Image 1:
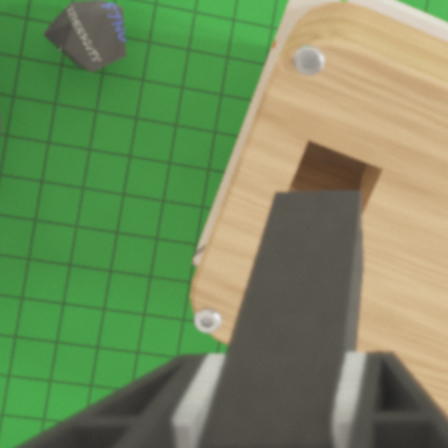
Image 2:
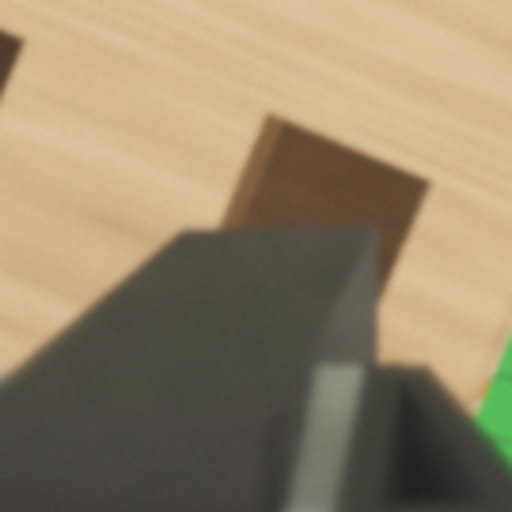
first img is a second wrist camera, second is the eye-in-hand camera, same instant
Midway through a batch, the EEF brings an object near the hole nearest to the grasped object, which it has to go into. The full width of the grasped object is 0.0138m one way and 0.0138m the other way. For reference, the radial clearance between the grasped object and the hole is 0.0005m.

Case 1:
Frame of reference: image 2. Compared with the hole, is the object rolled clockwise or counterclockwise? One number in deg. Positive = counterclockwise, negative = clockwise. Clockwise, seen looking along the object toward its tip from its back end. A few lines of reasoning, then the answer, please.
Across its tip, its midline runs from (198, 321) to (367, 319)
Matched to the hole, that would run from (204, 287) to (360, 353)
So it's rolled about 24° counterclockwise
Final answer: 24

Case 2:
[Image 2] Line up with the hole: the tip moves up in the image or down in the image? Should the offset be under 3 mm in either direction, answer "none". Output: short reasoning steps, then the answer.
Tip at (282, 320), hole at (315, 228)
Gap along the axis ≈ 24.0 mm
Pushed straight in, it lands at (311, 274)
Its miss has a component of 45.5 px down in the image
Scale that way ≈ 12.03 px/mm
Offset = 45.5 / 12.03 = 3.8 mm
Final answer: up

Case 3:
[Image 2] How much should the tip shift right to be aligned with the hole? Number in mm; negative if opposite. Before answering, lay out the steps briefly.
Tip at (282, 320), hole at (315, 228)
Gap along the axis ≈ 24.0 mm
Pushed straight in, it lands at (311, 274)
Its miss has a component of 4.4 px left
Scale that way ≈ 12.2 px/mm
Offset = 4.4 / 12.2 = 0.4 mm
Final answer: 0.4

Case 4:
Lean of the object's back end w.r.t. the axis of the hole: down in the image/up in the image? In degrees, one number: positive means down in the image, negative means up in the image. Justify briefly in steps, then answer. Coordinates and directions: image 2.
Tip at (282, 320)
50 mm back along its center line: (174, 488)
If it were straight, that would be at (185, 481)
The difference has a component of 6.9 px down in the image
At about 19.87 px/mm, that's 6.9 / 19.87 = 0.3 mm
Its back end leans asin(0.3 / 50) = 0° that way
Final answer: 0
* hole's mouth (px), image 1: (331, 187)
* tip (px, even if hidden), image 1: (320, 226)
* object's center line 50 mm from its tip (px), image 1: (285, 414)
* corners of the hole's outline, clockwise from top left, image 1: (308, 139), (383, 168), (354, 233), (281, 206)
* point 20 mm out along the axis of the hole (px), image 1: (322, 236)
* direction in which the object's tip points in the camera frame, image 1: [-0.04, -0.43, 0.90]
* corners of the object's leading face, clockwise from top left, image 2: (196, 238), (366, 236), (368, 403), (199, 405)
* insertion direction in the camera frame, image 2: [-0.03, -0.04, 1.00]
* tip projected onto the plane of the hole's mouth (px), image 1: (332, 169)

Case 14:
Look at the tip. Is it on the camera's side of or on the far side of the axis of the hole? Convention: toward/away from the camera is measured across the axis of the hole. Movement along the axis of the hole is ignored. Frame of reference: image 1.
camera's side
